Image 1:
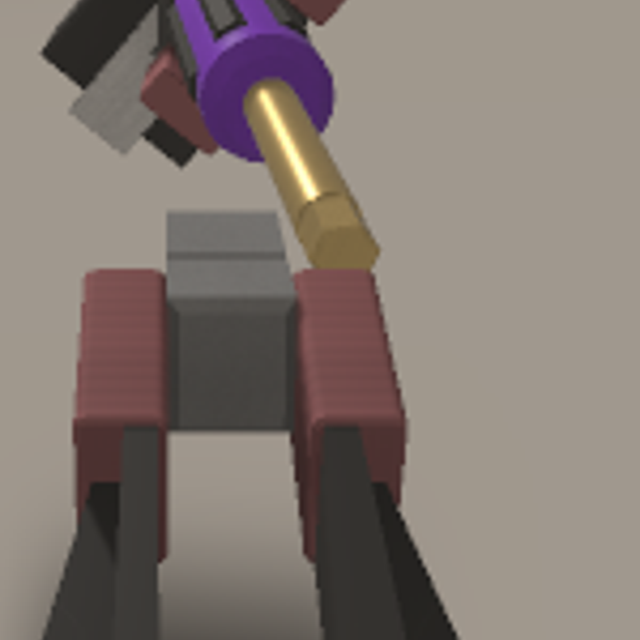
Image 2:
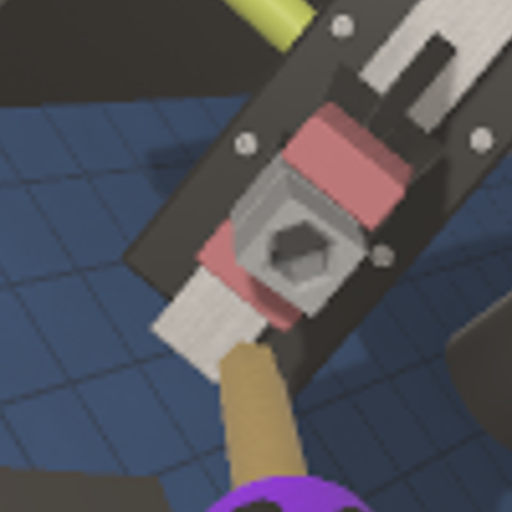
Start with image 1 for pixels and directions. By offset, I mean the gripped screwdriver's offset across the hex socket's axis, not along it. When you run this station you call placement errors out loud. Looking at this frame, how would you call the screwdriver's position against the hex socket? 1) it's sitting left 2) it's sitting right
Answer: 2
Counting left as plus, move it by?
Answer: 15.4 mm
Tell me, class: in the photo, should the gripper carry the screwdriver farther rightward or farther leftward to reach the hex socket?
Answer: It should carry it farther leftward.
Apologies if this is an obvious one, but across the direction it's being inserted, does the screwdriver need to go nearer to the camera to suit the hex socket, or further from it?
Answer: nearer
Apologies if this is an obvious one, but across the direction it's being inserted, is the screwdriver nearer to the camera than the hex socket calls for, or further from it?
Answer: further
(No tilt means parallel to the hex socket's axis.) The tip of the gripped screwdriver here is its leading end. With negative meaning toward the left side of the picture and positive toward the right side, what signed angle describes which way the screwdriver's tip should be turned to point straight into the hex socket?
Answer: -4°
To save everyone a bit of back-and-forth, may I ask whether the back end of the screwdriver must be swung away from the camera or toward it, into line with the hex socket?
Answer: Away
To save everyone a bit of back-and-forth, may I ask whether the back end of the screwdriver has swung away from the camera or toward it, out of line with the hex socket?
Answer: Toward
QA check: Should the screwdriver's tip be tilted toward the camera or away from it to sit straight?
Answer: The tip should be tilted 2° toward the camera.
